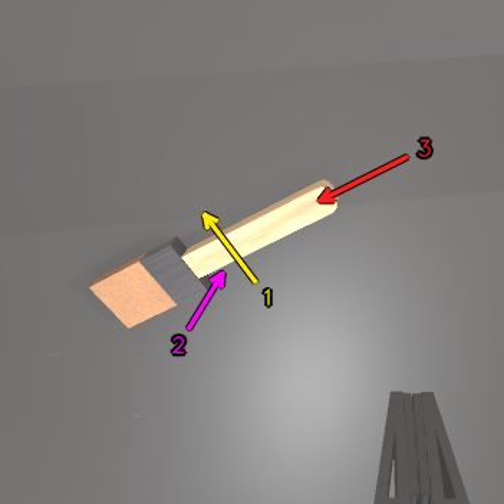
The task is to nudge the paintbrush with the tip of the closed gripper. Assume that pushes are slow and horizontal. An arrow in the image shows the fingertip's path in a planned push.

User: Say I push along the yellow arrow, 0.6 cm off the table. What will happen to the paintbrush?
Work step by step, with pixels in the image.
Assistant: The push goes from [255, 281] to [204, 215].
In the image, it goes mostly up.
The center of mass is at [197, 261].
The push's line passes right of the center of mass.
Pushing up, right of the center of mass, turns it counterclockwise.
Answer: It slides, and turns counterclockwise by about 25° (seen from above).
